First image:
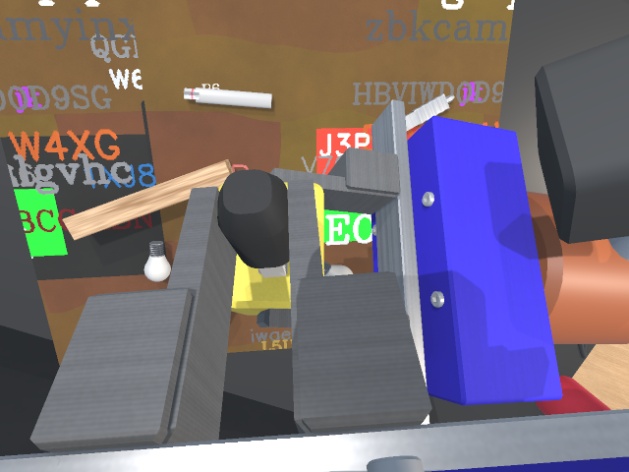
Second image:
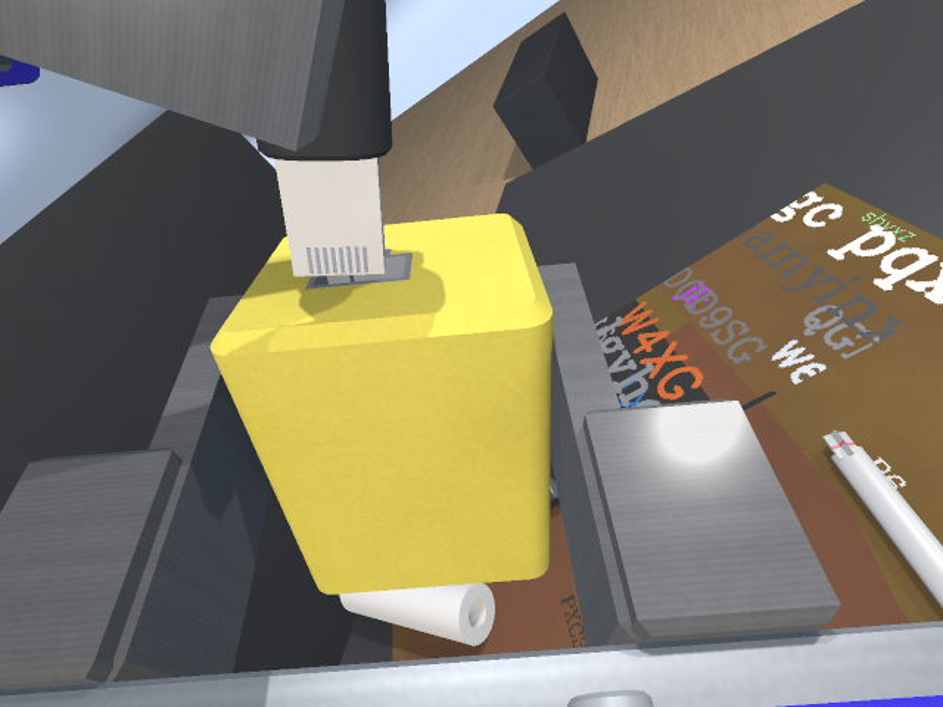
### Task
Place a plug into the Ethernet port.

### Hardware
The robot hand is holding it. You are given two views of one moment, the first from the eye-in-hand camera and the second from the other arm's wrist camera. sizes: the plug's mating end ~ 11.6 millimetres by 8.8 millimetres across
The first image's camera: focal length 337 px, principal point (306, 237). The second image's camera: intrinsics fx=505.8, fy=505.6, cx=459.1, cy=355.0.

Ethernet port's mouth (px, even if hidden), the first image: (273, 251)
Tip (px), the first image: (274, 258)
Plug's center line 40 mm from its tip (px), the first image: (248, 194)
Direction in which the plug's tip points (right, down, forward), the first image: [0.04, 0.37, 0.93]
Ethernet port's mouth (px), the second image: (361, 270)
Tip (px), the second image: (342, 267)
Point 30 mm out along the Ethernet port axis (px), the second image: (303, 6)
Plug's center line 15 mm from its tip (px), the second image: (329, 149)
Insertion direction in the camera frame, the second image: [0.09, 0.82, 0.57]
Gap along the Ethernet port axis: 1 mm
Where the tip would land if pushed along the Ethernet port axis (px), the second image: (343, 273)
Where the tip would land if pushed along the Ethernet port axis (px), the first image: (274, 259)

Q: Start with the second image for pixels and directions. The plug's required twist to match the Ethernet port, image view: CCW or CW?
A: CW

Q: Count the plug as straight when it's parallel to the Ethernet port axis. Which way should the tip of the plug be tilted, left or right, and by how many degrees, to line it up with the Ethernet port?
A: Right, 6.9 degrees

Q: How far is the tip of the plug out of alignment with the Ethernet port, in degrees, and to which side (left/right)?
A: 6.9 degrees, left

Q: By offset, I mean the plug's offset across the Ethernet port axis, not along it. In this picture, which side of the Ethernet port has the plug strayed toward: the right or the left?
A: It has strayed toward the left.

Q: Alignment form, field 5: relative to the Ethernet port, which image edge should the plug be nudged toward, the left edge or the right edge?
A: Right edge

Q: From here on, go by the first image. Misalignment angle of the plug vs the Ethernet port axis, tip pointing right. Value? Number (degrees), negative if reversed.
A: 2.8
